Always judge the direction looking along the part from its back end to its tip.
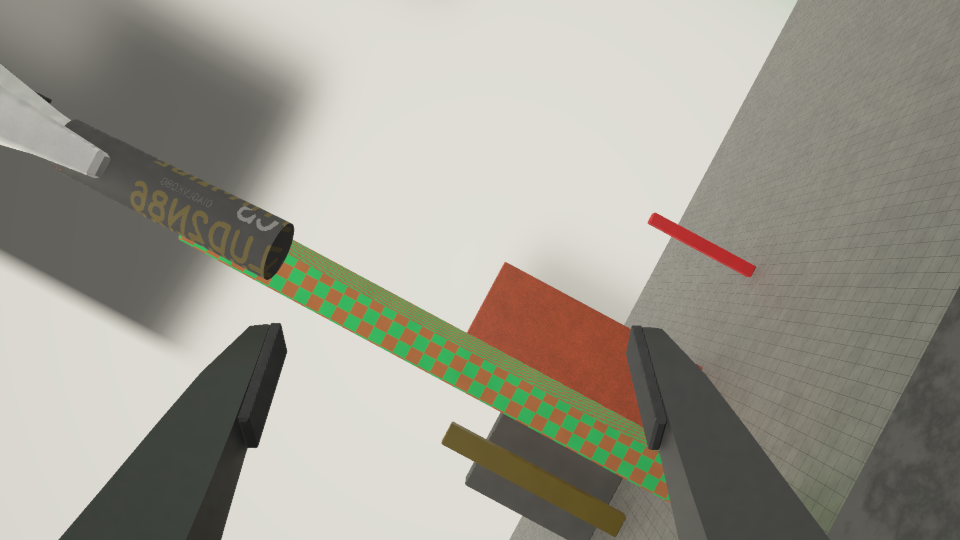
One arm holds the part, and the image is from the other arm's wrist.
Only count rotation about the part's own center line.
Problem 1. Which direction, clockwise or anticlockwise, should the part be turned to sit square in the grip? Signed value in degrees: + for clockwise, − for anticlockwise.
-6
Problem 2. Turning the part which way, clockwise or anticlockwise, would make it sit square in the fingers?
Anticlockwise
